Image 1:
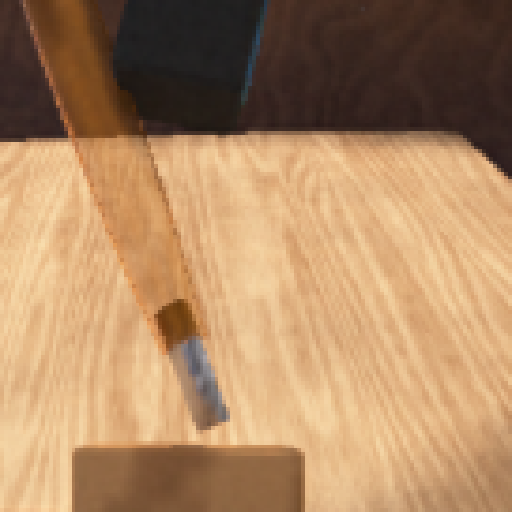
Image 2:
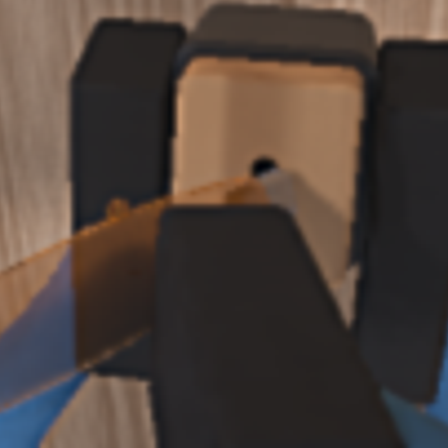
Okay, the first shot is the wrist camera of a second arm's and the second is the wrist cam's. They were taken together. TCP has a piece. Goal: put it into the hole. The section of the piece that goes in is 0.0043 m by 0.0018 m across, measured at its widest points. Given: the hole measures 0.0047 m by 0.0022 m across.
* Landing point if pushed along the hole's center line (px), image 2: (285, 187)
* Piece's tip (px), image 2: (284, 192)
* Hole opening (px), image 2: (263, 183)
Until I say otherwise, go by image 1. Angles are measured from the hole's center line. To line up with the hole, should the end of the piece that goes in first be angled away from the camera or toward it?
away
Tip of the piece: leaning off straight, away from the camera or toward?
Toward
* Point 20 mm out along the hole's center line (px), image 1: (190, 174)
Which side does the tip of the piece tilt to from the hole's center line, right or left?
Right
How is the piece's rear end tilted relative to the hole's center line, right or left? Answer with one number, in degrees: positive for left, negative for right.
20
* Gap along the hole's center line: 1.4 mm
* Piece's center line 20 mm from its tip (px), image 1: (121, 173)
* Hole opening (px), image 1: (188, 445)
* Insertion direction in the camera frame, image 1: [-0.01, 1.00, -0.03]
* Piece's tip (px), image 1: (214, 426)
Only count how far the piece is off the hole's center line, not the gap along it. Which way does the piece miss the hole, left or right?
right
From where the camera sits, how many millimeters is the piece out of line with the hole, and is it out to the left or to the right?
1.9 mm, to the right
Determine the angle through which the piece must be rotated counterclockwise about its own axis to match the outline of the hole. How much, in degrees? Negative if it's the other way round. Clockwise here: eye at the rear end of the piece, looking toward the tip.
-18
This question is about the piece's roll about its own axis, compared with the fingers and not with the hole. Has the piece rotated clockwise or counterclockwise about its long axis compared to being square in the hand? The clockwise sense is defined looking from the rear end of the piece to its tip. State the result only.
Counterclockwise
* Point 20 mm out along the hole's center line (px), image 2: (243, 264)
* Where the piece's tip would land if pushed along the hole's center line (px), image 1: (213, 446)
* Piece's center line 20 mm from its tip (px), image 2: (172, 252)
